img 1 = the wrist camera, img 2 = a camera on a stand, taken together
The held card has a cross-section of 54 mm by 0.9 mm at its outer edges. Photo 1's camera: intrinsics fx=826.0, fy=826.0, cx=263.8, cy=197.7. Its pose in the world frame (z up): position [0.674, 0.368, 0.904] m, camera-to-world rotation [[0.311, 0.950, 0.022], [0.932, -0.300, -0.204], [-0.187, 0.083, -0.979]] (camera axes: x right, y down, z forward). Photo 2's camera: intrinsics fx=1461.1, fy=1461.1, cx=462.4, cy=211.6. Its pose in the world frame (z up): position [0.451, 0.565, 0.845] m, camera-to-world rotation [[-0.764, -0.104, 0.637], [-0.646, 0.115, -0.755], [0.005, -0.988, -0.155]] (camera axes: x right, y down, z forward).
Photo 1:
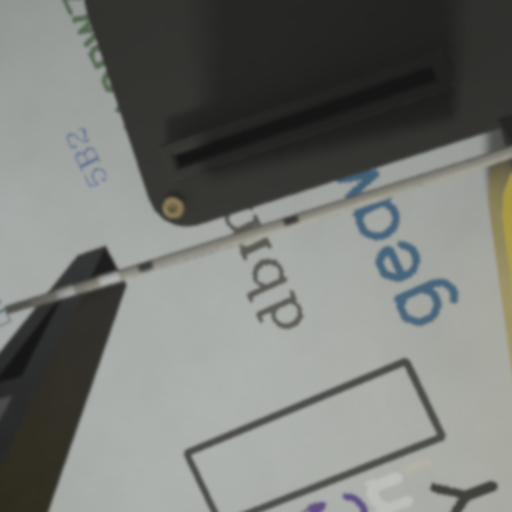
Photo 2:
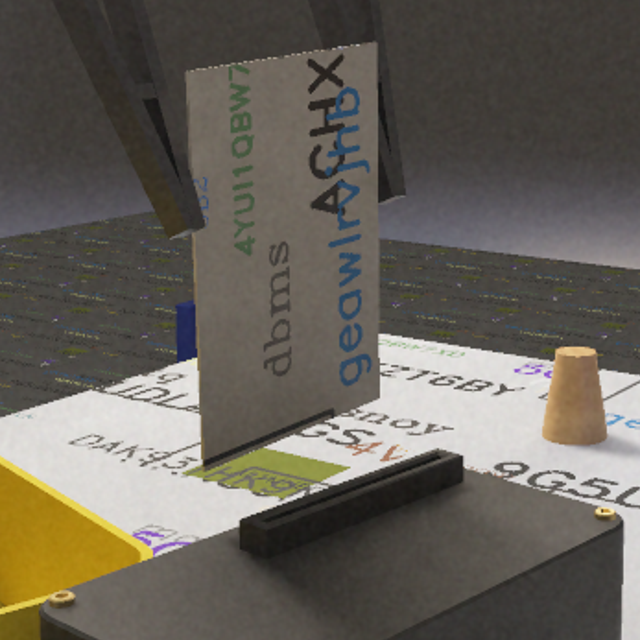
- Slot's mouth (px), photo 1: x=300, y=118
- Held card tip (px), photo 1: x=325, y=216
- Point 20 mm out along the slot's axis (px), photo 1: x=284, y=116
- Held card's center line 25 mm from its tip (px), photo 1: x=316, y=217
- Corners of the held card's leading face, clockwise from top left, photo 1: x=202, y=252, x=452, y=173, x=453, y=178, x=203, y=256
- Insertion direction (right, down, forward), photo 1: [0.19, -0.08, 0.98]
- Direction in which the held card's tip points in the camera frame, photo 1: [0.13, 0.01, 0.99]
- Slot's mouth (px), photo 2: x=358, y=484
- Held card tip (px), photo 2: x=296, y=433
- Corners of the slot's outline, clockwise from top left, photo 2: x=258, y=518, x=438, y=452, x=447, y=455, x=267, y=521
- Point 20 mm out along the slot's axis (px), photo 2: x=358, y=395
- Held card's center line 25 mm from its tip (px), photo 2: x=293, y=328
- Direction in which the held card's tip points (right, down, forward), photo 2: [-0.01, 0.97, 0.26]
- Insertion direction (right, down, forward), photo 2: [-0.01, 0.99, 0.16]
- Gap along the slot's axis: 7.3 mm
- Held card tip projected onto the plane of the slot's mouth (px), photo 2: x=296, y=464
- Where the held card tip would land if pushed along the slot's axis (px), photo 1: x=329, y=212
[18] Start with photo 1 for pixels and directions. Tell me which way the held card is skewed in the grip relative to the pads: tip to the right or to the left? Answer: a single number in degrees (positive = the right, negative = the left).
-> -4.6
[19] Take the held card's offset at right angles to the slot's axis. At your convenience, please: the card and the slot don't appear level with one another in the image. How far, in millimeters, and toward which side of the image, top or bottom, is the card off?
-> Toward the bottom, 19.1 mm
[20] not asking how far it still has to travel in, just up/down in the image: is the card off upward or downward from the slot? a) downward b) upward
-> a
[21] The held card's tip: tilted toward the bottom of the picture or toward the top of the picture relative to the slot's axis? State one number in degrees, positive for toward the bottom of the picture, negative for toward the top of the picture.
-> 5.4
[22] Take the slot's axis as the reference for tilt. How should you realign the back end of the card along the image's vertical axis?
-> Tilt it down
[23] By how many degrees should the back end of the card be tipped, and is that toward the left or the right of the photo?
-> 3.1°, toward the left.
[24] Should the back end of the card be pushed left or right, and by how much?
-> Left, 3.1°
